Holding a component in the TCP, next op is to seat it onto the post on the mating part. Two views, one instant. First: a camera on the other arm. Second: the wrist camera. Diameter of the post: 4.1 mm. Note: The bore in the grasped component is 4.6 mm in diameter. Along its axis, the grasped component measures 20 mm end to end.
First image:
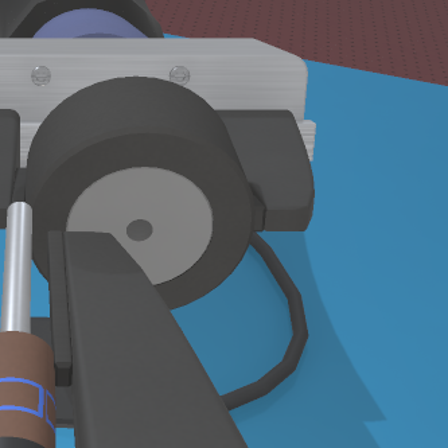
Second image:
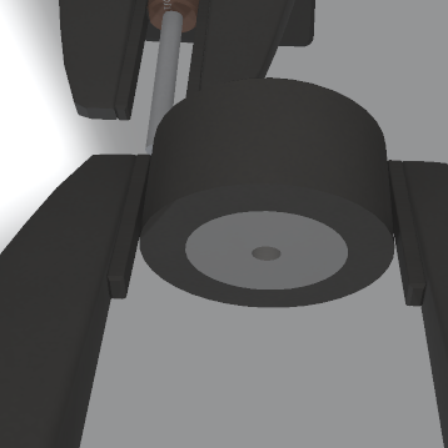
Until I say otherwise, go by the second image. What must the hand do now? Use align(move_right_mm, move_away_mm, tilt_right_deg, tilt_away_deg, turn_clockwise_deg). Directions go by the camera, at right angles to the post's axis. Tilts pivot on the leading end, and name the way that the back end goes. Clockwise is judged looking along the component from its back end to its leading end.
align(-19.6, 8.1, 1, 3, 0)
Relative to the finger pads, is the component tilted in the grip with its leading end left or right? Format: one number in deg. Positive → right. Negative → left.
0
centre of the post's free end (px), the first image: (19, 211)
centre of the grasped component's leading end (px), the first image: (139, 230)
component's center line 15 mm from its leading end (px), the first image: (131, 184)
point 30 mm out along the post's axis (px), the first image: (23, 118)
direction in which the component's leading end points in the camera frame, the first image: [-0.03, 0.55, -0.84]
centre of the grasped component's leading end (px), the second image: (269, 150)
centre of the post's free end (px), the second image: (156, 150)
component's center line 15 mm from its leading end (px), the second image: (267, 226)
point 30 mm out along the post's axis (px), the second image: (137, 310)
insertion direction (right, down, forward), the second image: [0.02, -0.82, 0.57]
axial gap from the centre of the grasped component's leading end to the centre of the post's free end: 3.4 mm
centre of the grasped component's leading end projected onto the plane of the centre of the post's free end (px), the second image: (269, 133)
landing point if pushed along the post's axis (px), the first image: (141, 242)
